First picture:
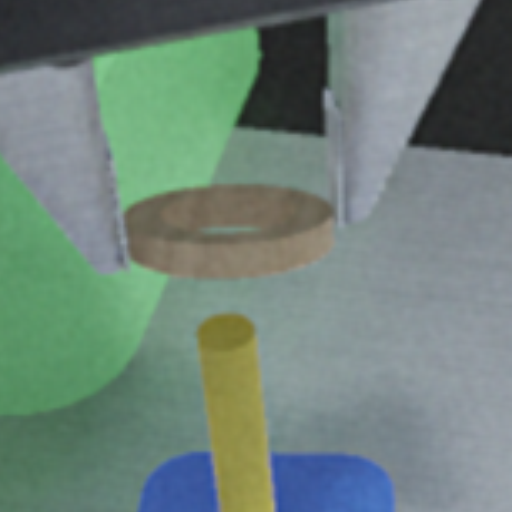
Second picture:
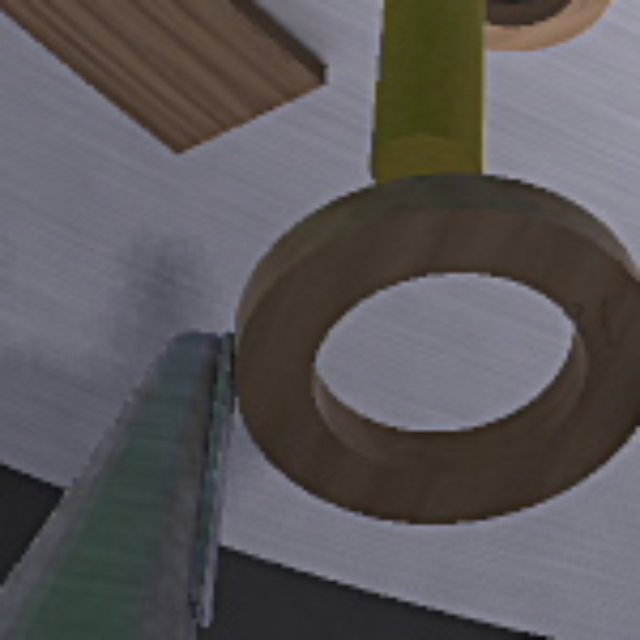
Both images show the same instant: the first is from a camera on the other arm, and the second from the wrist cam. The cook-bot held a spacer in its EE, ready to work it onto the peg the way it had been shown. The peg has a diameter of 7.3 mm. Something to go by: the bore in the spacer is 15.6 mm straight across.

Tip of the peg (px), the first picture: (226, 331)
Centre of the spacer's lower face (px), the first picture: (229, 246)
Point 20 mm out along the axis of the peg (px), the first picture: (210, 198)
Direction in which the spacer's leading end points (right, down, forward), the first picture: [0.01, 0.93, 0.36]
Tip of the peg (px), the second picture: (425, 170)
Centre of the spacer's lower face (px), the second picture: (442, 337)
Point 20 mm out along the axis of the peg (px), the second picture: (413, 428)
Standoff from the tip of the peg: 13.1 mm
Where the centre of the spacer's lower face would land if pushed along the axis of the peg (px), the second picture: (448, 175)
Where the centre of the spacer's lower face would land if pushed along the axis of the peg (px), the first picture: (238, 331)
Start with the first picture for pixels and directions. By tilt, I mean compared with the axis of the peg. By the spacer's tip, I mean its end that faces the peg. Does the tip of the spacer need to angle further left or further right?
Further right
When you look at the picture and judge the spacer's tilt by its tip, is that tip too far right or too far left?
The tip is too far left.
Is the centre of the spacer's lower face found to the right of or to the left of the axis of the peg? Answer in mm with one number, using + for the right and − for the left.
1.5
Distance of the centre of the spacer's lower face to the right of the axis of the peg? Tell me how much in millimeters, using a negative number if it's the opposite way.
1.5
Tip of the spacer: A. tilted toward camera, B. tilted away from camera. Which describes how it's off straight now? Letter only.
A
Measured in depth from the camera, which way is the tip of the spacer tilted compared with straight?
Toward the camera
